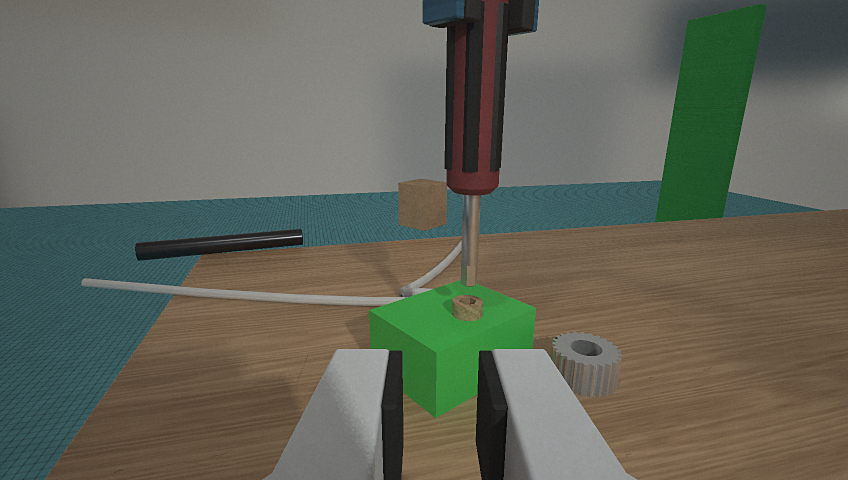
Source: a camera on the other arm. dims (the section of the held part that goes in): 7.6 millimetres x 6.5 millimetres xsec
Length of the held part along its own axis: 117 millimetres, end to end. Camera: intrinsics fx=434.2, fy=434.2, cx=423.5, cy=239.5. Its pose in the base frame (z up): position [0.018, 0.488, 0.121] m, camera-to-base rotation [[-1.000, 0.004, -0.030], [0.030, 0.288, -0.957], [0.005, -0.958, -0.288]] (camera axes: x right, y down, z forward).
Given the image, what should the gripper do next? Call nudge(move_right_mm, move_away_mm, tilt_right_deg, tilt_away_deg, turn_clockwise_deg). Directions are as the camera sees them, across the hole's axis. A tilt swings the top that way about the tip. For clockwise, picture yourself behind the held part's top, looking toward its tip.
nudge(-0.1, 0.1, 0, 0, 0)
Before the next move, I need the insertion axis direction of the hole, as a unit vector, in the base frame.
[0.00, 0.00, -1.00]
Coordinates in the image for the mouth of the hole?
(467, 301)
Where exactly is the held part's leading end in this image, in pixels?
(468, 284)
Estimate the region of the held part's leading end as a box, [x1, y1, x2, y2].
[461, 281, 475, 286]
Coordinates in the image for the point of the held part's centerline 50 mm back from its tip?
(472, 173)
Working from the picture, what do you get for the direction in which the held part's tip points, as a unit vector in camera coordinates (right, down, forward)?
[0.00, 0.96, 0.29]
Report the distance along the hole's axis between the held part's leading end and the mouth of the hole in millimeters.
8.4 mm
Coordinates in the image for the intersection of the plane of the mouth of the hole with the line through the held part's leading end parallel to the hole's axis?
(468, 301)
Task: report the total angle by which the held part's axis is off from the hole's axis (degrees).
0°
